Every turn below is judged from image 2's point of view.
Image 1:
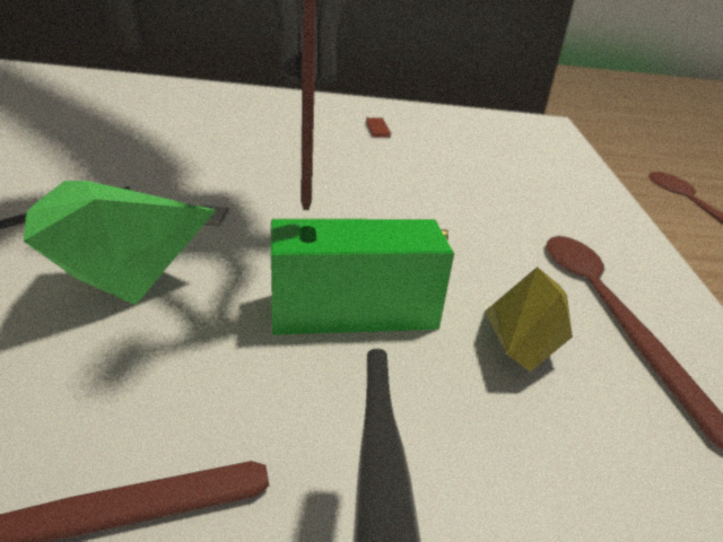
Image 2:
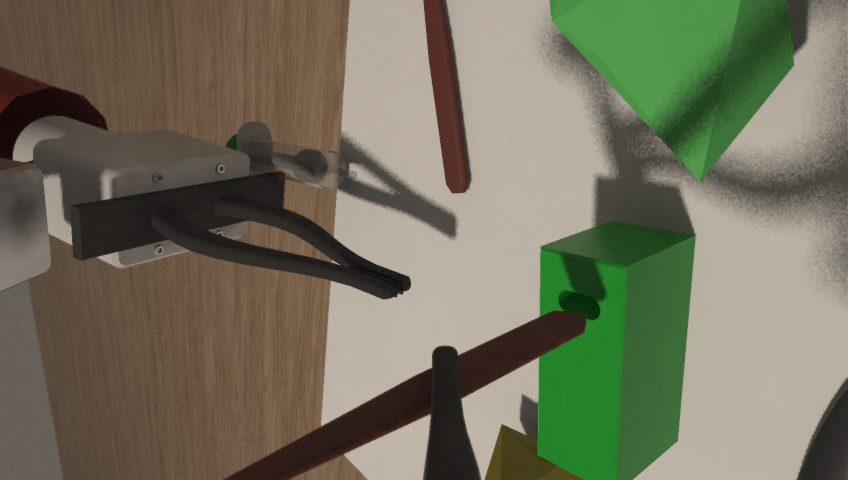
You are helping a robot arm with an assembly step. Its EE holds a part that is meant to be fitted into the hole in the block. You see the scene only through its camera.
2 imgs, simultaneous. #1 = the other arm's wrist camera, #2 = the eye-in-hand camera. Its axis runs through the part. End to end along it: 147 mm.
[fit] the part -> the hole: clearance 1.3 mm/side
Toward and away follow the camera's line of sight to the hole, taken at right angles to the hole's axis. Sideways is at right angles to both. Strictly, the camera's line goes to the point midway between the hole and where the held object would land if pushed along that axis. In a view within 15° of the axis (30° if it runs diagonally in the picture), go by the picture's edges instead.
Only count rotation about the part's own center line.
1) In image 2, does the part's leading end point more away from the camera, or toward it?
Away
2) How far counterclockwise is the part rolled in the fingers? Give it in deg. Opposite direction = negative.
0
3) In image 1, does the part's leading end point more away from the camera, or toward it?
Away
